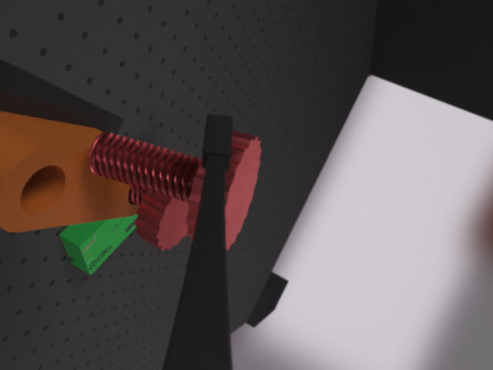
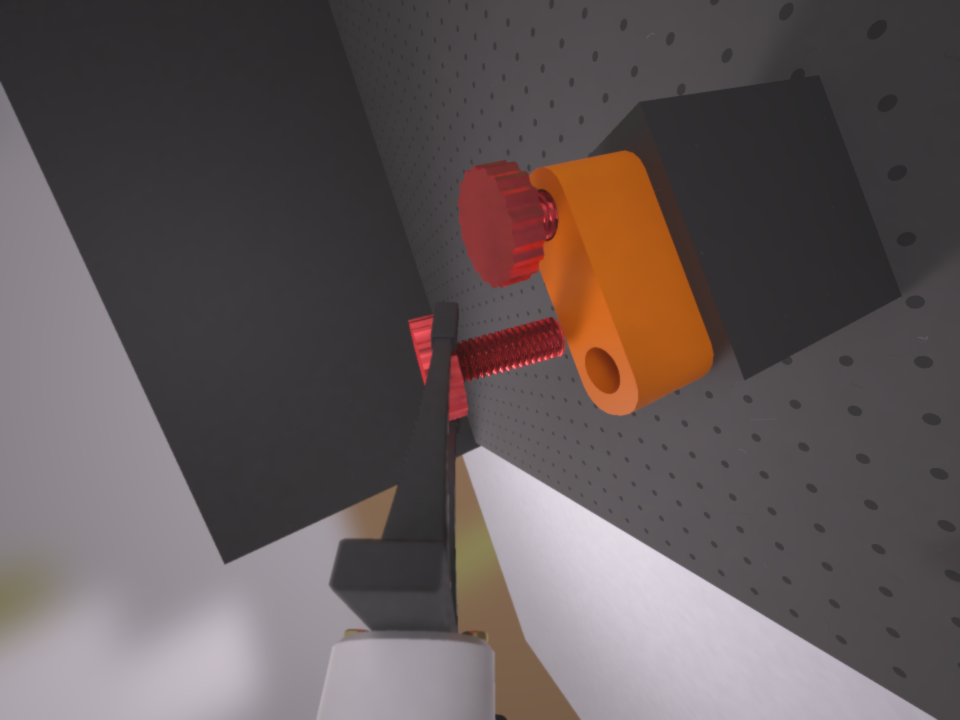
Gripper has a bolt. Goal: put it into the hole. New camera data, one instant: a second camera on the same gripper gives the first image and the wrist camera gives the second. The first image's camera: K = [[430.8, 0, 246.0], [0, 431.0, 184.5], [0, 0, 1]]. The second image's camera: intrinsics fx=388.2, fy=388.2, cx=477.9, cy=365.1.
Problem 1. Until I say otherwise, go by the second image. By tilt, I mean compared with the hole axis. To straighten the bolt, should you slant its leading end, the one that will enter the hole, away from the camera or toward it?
away
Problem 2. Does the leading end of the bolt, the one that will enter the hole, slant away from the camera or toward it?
toward
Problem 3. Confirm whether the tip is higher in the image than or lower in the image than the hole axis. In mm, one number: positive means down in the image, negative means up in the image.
-17.9
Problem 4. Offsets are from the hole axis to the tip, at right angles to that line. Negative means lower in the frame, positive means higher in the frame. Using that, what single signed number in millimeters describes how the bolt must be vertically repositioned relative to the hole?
-17.9 mm
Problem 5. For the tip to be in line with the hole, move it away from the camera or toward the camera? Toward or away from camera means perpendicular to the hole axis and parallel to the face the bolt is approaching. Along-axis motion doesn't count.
toward
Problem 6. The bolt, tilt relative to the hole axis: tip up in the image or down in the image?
down
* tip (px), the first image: [100, 153]
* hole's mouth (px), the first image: [44, 190]
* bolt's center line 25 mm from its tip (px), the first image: [165, 172]
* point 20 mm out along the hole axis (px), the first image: [92, 218]
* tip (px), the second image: [556, 336]
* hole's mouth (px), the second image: [601, 370]
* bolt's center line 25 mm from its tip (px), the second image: [494, 353]
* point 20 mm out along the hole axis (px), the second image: [554, 391]
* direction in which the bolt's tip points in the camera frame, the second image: [0.95, -0.26, 0.17]
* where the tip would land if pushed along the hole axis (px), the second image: [562, 334]
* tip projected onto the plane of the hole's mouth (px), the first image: [94, 149]
